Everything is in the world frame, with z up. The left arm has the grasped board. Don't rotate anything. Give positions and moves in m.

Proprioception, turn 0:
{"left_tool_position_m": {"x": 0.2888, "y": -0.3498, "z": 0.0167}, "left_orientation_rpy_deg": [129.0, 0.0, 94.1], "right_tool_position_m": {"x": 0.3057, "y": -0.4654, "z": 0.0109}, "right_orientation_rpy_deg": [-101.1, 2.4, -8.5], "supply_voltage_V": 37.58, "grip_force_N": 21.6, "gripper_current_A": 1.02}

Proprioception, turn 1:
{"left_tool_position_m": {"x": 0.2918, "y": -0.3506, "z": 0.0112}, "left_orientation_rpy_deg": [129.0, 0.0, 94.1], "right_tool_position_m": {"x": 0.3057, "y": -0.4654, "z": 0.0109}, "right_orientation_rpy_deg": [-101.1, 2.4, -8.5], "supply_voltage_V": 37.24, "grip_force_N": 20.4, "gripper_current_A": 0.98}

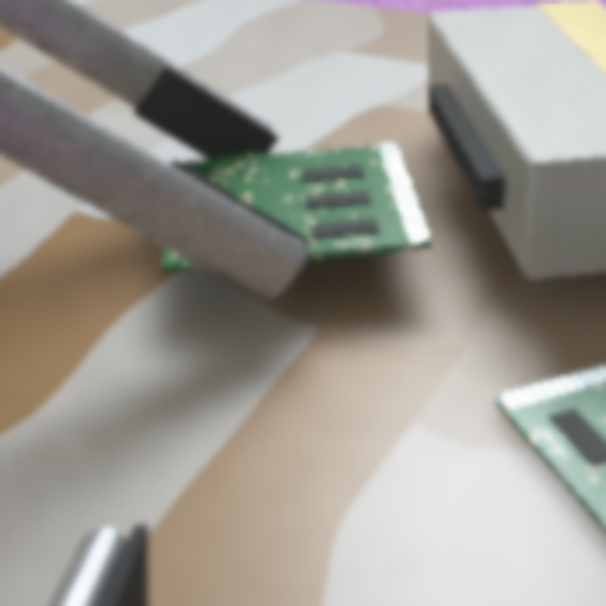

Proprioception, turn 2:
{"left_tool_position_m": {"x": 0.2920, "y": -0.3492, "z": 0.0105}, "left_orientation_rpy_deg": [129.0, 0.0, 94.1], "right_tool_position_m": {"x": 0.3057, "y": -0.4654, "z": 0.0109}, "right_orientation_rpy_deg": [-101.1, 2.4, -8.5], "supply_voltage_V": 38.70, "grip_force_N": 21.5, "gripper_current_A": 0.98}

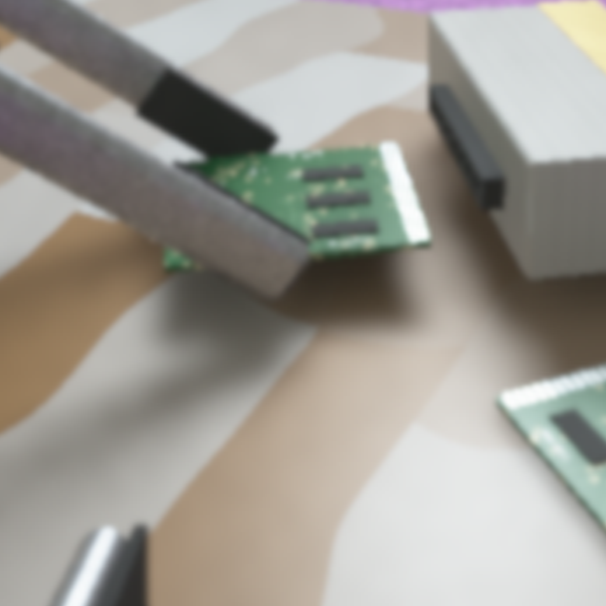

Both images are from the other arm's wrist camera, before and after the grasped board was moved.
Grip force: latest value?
21.5 N

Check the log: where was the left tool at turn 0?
{"x": 0.2888, "y": -0.3498, "z": 0.0167}

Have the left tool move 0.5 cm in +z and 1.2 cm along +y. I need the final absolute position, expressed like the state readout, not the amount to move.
{"x": 0.2920, "y": -0.3372, "z": 0.0155}
